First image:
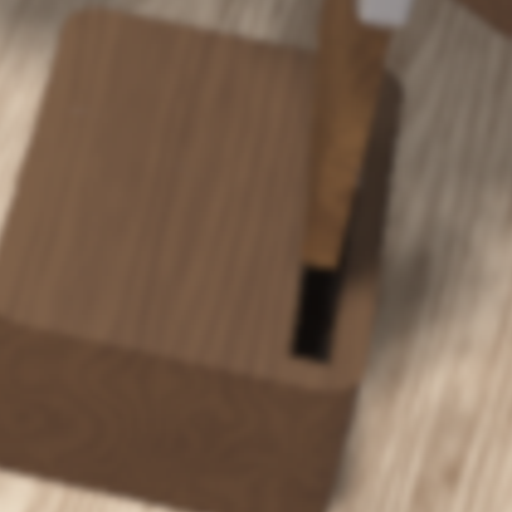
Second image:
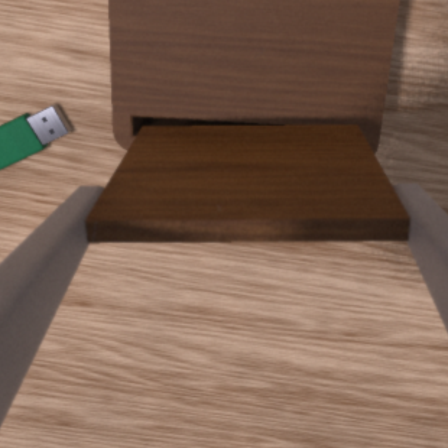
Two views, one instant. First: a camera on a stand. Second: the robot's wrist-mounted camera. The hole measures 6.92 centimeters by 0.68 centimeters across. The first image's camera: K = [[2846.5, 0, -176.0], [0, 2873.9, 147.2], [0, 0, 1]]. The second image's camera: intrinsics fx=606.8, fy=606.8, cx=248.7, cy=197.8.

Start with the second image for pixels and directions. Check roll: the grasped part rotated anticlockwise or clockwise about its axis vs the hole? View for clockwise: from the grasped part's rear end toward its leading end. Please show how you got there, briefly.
Across its leading end, its midline runs from [143, 134] to [357, 132]
Matched to the hole, that would run from [142, 127] to [356, 139]
So it's rolled about 4° anticlockwise
=> anticlockwise

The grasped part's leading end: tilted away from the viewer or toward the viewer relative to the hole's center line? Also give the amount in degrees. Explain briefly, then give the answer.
If it were straight, the grasped part would be seen about 17° from end-on
It's seen about 17° from end-on
Its rear end leans 17 - 17 = 0°
=> 0°

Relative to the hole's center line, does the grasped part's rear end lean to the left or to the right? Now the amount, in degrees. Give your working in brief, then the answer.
Leading end at [249, 133]
50 mm back along its center line: [248, 193]
If it were straight, that would be at [248, 193]
The difference has a component of 0.0 px to the left
At about 4.16 px/mm, that's 0.0 / 4.16 = 0.0 mm
Its rear end leans asin(0.0 / 50) = 0° that way
=> 0°

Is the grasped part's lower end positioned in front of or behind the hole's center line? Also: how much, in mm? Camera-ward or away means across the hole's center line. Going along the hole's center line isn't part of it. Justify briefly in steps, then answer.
The second image: leading end at [249, 133], hole at [233, 132]
The first image: leading end at [326, 137], hole at [330, 227]
Let g be the gap along the axis, d the offset away from the second image's camera, and s the offset to the right in the second image
s ≈ 5.3 mm
In the second image it looks -0.1 mm out along the axis: 0.29 g + 0.96 d - 0.04 s = -0.1
In the first image it looks 14.5 mm out along the axis: 0.78 g + 0.02 d + 0.63 s = 14.5
Solving: g = 14.4 mm, d = -4.2 mm
=> 4.2 mm in front

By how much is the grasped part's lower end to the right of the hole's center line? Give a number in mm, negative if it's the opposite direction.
5.3

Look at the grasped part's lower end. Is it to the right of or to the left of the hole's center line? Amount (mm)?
5.3 mm right
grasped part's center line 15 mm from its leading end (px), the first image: [342, 67]
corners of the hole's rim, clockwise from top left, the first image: [331, 104], [368, 112], [330, 364], [288, 354]
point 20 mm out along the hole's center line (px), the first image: [353, 136]
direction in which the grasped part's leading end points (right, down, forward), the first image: [-0.07, 0.77, 0.63]
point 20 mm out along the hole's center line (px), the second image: [231, 150]
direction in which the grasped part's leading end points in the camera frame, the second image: [0.01, -0.39, 0.92]
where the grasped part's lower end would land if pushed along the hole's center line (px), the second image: [250, 121]
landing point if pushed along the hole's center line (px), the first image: [310, 202]

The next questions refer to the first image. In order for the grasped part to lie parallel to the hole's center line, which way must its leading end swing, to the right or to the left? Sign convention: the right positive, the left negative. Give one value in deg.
0
